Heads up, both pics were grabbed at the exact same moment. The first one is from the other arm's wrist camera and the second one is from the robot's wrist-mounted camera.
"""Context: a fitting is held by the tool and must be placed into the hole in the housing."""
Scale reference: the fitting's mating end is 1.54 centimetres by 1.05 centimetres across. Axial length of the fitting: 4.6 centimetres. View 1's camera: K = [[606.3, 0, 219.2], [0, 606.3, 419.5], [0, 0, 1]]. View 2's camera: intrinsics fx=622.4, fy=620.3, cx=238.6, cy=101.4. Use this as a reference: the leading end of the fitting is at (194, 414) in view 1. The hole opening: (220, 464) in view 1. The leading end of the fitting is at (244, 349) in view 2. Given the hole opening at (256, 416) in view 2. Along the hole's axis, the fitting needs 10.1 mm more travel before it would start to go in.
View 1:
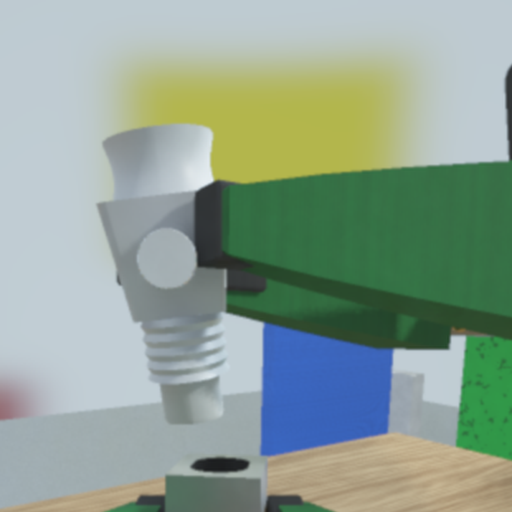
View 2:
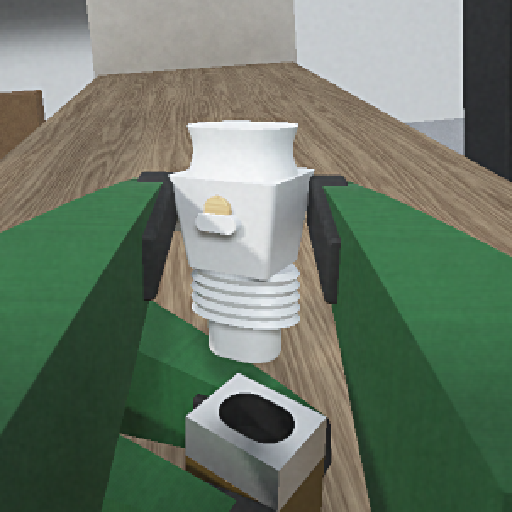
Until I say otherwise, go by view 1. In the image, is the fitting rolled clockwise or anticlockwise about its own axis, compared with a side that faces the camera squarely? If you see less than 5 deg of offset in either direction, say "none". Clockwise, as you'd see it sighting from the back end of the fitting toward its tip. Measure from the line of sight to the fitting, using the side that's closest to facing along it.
none

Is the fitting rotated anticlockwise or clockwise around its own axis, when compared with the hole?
anticlockwise

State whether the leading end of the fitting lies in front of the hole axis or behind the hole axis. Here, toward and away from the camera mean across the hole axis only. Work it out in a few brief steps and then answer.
View 1: tip at (194, 414), hole at (220, 464)
View 2: tip at (244, 349), hole at (256, 416)
Let g be the gap along the axis, d the offset away from view 1's camera, and s the offset to the right in view 1
s ≈ -4.9 mm
In view 1 it looks 8.9 mm out along the axis: 0.98 g + 0.19 d = 8.9
In view 2 it looks -2.7 mm across the axis (right is positive): 0.9 d - 0.44 s = -2.7
Solving: g = 10.1 mm, d = -5.4 mm
Final answer: in front

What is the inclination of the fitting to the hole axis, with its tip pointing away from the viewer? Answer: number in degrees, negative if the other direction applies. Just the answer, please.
6

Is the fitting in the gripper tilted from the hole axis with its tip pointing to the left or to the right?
right

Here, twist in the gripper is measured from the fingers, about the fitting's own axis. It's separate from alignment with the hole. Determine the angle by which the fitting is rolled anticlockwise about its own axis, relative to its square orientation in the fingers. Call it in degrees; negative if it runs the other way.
-29

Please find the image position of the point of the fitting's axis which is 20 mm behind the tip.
(179, 302)

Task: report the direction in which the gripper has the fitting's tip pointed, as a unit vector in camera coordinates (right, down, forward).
[0.12, 0.97, 0.22]

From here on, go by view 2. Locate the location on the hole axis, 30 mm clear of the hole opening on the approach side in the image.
(259, 276)

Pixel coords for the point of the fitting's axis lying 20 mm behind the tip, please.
(243, 252)

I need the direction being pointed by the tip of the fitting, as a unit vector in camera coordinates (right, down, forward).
[0.01, 1.00, 0.05]

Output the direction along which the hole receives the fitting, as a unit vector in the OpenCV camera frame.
[-0.02, 0.98, 0.22]

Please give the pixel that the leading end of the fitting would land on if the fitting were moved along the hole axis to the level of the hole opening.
(243, 392)

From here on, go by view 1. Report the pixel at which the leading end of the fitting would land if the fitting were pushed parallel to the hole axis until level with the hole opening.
(194, 470)

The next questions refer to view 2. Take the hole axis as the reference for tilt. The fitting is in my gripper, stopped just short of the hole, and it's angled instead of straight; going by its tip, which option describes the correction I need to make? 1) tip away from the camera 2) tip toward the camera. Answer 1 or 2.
1

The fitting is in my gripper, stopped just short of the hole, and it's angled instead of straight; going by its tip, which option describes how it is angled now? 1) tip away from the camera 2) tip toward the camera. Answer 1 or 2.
2
